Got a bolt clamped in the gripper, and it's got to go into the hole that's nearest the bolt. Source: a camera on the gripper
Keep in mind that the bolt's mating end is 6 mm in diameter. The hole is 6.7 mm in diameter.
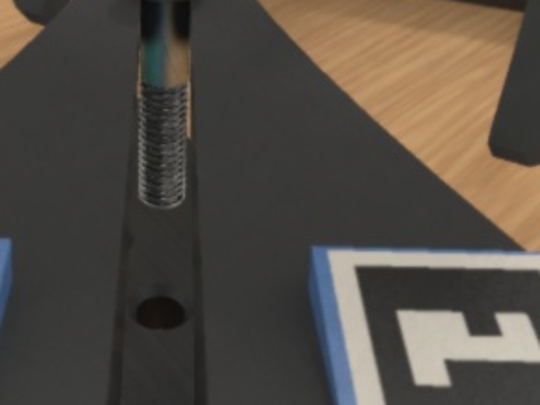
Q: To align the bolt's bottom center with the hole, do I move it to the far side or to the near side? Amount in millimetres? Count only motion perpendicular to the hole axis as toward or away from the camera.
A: far side, 4.8 mm

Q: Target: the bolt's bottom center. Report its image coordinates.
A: [161, 195]

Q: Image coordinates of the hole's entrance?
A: [160, 305]

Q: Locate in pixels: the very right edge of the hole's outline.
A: [185, 306]

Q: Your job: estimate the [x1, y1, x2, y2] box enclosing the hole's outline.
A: [136, 288, 185, 323]

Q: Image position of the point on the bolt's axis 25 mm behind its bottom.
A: [165, 16]

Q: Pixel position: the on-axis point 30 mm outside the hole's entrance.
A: [162, 111]

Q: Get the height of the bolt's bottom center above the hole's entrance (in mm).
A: 20.9 mm

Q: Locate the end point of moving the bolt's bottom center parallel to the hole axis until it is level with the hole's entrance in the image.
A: [160, 331]

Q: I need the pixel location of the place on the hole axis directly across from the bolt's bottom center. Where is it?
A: [161, 173]
